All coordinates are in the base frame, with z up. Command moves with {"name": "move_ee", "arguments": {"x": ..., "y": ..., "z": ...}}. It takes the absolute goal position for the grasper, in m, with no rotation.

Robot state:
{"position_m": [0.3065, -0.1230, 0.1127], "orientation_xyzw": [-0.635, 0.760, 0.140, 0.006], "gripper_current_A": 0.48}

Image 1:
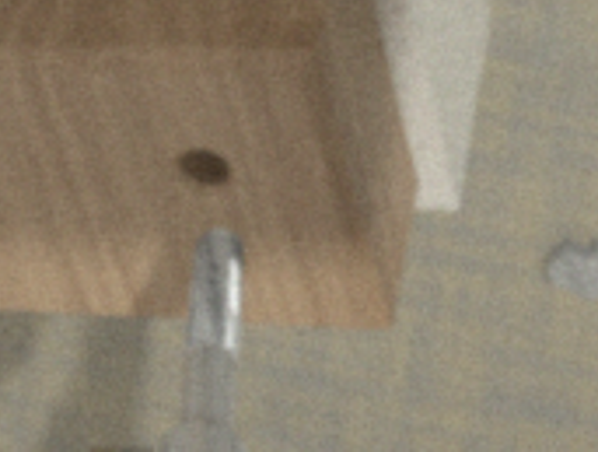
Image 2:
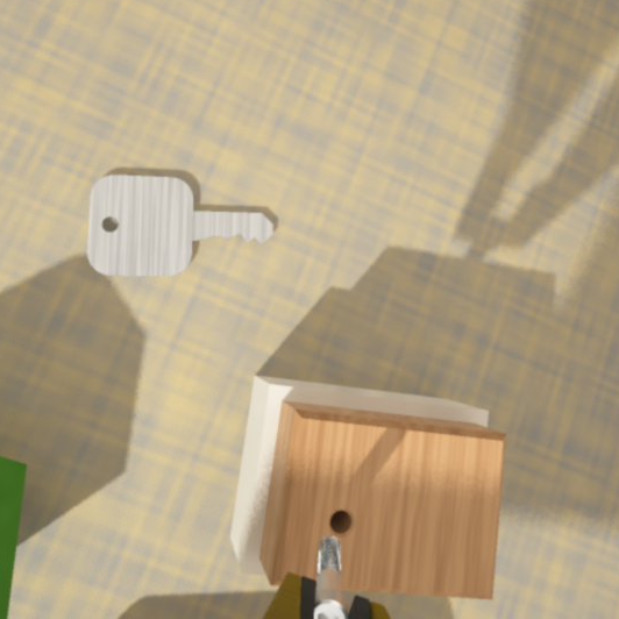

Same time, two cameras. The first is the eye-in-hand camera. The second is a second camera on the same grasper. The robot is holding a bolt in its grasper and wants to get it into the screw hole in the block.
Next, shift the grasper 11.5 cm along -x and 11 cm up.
{"name": "move_ee", "arguments": {"x": 0.1915, "y": -0.1230, "z": 0.2227}}
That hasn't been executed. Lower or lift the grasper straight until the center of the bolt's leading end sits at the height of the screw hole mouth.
{"name": "move_ee", "arguments": {"x": 0.3065, "y": -0.1230, "z": 0.1033}}
